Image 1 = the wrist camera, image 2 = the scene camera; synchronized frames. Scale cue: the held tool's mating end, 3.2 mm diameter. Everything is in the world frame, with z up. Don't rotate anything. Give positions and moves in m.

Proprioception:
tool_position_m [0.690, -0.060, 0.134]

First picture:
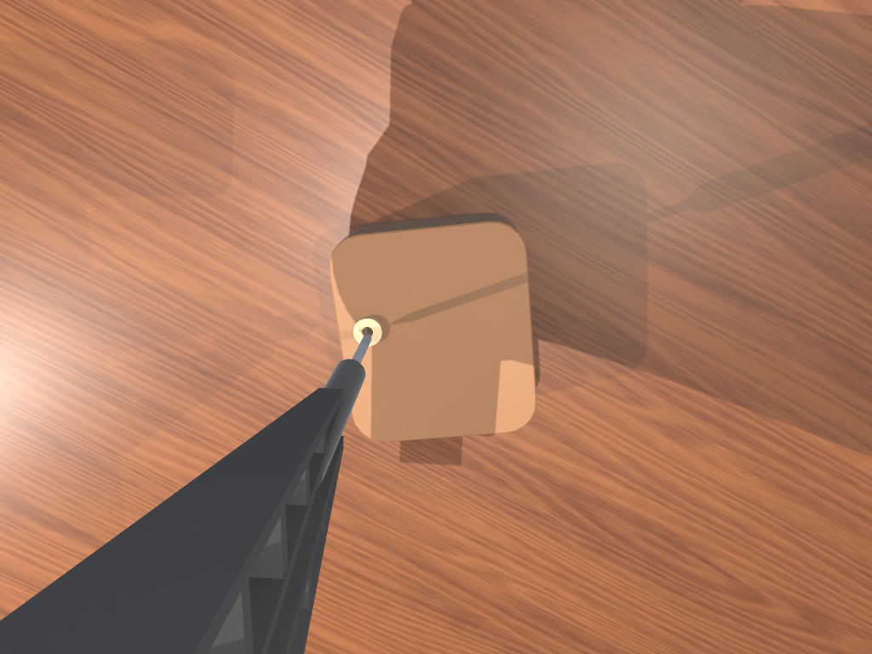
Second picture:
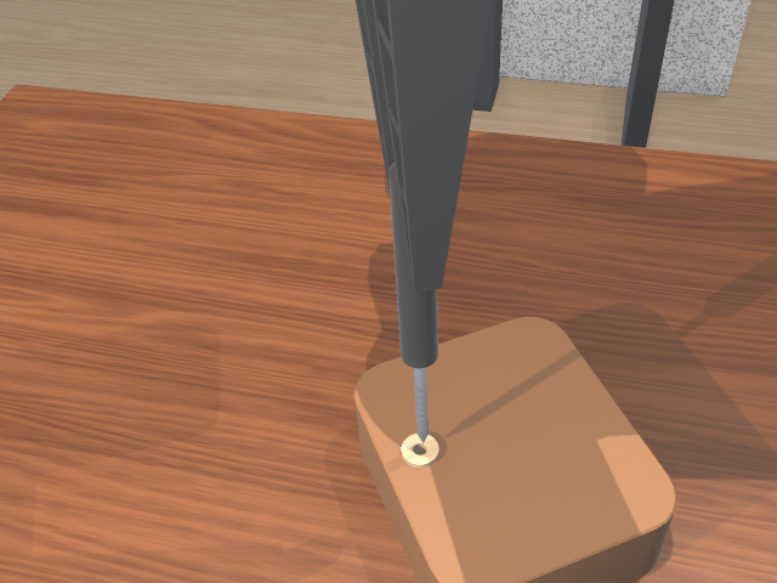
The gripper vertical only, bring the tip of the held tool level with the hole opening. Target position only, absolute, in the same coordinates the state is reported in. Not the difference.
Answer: [0.690, -0.060, 0.131]
